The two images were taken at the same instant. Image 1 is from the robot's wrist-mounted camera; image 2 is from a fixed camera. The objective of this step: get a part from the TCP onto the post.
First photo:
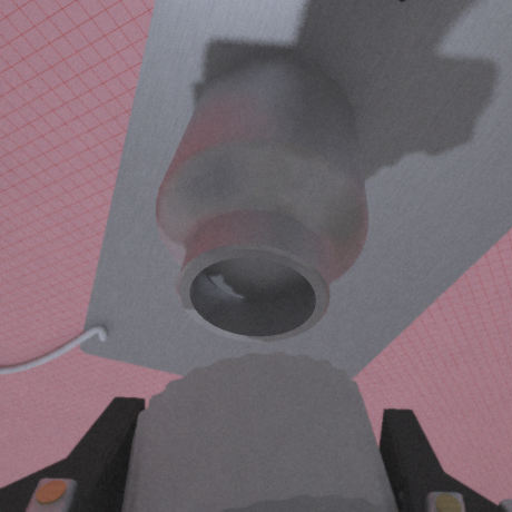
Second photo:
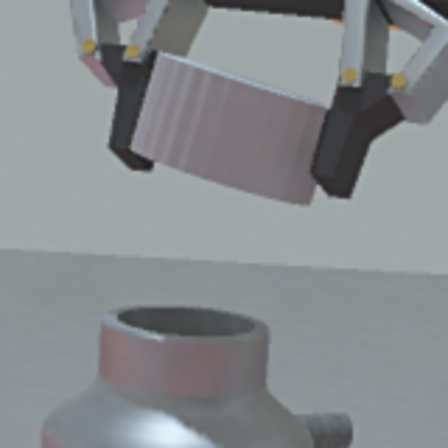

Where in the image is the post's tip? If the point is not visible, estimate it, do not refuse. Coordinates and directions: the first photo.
[253, 300]
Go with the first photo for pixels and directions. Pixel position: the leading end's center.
[254, 427]
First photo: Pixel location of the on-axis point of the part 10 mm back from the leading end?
[257, 468]
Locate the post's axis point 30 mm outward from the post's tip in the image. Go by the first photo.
[241, 385]
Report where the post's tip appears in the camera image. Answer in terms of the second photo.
[186, 321]
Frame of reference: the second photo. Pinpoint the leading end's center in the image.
[220, 176]
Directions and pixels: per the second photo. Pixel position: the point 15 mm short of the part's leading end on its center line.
[235, 127]
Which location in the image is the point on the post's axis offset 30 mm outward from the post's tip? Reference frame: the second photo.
[193, 222]
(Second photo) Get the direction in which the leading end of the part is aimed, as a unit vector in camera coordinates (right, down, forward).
[-0.30, 0.93, 0.23]
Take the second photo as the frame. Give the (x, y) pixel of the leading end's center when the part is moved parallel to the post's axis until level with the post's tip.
[210, 320]
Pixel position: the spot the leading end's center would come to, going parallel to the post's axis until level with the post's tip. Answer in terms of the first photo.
[268, 289]
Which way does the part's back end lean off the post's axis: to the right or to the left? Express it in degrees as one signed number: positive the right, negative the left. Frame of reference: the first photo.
10
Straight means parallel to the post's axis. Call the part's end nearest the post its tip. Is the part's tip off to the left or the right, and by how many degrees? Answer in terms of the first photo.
The left, 10°
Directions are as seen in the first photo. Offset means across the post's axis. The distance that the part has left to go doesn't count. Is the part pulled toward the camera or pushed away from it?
pulled
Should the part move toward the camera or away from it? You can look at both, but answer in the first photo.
away
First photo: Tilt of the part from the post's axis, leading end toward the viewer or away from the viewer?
away
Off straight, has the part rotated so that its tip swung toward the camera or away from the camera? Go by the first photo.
Away from the camera
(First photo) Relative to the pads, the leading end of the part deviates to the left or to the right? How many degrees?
11 deg left
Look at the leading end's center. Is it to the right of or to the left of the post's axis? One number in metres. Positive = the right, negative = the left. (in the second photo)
0.0073
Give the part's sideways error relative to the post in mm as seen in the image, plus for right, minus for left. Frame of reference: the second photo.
+7.3 mm
